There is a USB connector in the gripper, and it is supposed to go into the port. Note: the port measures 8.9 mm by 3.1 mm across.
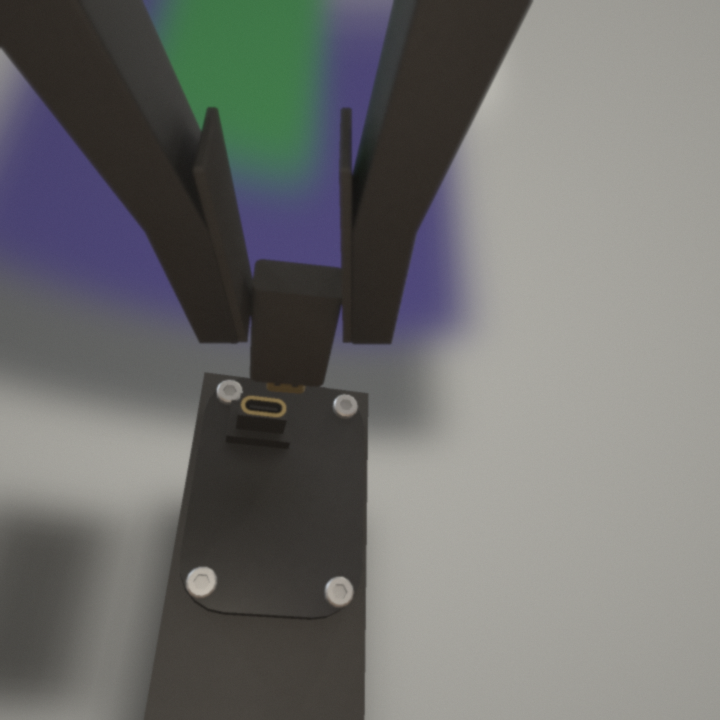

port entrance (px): [263, 406]
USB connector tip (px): [285, 388]
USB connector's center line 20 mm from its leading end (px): [292, 335]
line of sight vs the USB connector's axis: 30°
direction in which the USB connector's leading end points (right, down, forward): [-0.15, 0.53, 0.83]
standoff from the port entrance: 14.0 mm
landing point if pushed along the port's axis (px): [278, 416]

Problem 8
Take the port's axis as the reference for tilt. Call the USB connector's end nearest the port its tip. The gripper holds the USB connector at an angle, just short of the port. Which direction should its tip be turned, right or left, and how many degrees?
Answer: Left, 4 degrees

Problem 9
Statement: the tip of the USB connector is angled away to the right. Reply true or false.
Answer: true

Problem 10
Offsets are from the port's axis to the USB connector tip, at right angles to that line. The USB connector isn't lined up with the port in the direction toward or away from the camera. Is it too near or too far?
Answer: Too near

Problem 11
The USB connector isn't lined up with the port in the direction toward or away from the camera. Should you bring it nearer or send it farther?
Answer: Farther
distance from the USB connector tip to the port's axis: 4.1 mm
